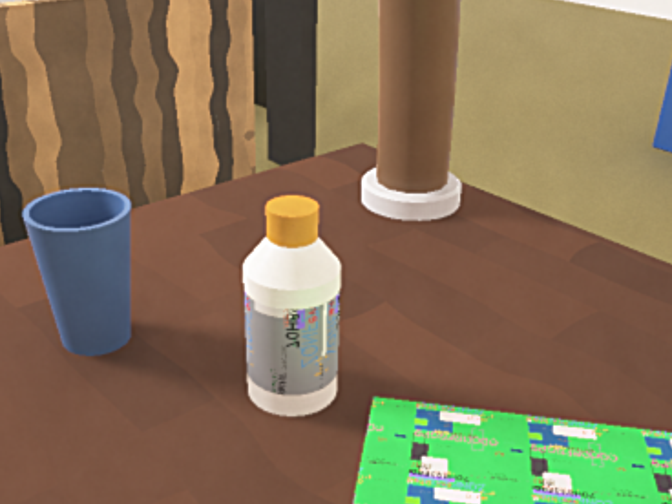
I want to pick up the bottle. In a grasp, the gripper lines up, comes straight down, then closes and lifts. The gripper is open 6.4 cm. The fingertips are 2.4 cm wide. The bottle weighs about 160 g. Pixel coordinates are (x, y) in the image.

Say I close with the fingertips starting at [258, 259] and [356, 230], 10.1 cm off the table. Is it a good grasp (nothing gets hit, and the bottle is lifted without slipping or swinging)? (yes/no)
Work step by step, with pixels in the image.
Way in: clear.
The fingers overlap it by 2.0 cm from their tips.
Width at the pads: 2.8 cm
Once gripped, the pads press on it head-on.
Weight: about 160 g
Center of mass: [292, 317], 0.7 cm horizontally from the middle of where it's gripped
The pads can hold that.
Answer: yes
